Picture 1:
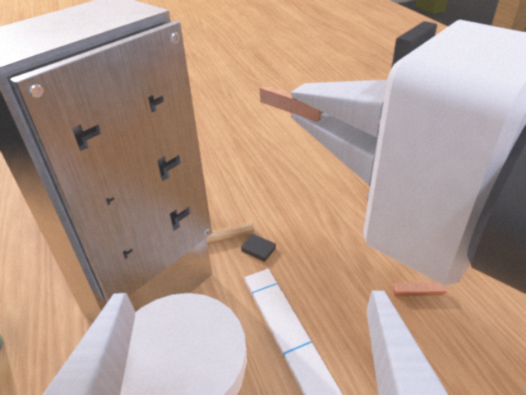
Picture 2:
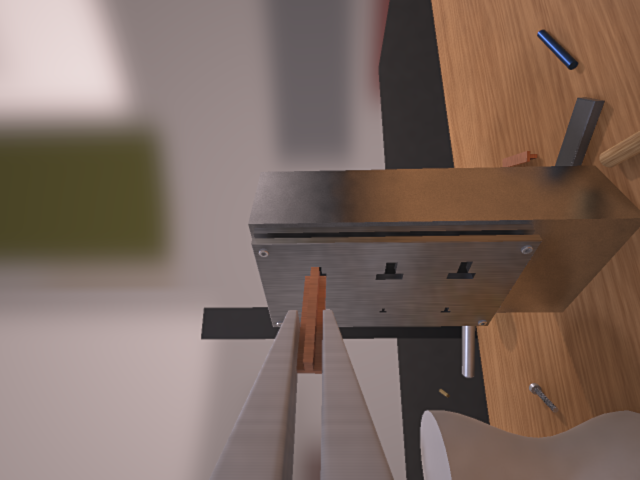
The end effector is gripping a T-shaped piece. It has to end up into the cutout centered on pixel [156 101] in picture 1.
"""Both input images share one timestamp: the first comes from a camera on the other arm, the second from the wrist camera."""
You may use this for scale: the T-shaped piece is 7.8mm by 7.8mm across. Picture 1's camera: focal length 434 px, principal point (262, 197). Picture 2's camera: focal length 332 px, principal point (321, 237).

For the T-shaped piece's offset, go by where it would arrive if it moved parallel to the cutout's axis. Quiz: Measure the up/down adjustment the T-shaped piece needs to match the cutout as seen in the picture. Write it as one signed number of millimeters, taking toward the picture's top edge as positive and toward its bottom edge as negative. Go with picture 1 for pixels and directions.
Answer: -24 mm

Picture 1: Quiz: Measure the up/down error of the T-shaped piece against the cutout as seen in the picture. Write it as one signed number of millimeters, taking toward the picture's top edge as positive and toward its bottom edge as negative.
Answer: +24 mm

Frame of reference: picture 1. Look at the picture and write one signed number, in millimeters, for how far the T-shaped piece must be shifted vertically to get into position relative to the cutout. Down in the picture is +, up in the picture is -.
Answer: +24 mm

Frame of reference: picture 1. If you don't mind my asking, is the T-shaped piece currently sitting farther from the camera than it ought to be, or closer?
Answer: farther

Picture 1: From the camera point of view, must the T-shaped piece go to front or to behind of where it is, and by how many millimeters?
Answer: To front, 33 mm
